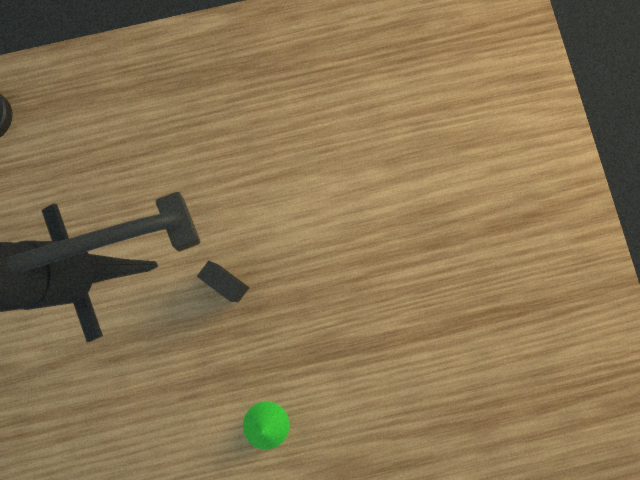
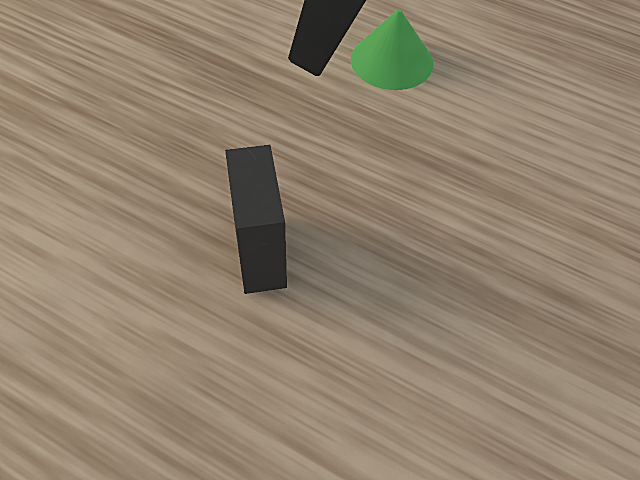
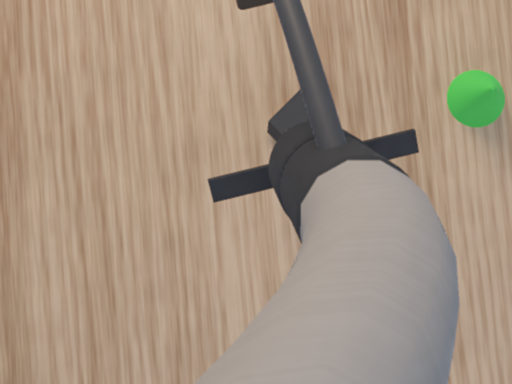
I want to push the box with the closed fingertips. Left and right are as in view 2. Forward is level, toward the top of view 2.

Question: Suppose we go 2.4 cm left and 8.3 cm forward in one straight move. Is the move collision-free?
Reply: Yes.
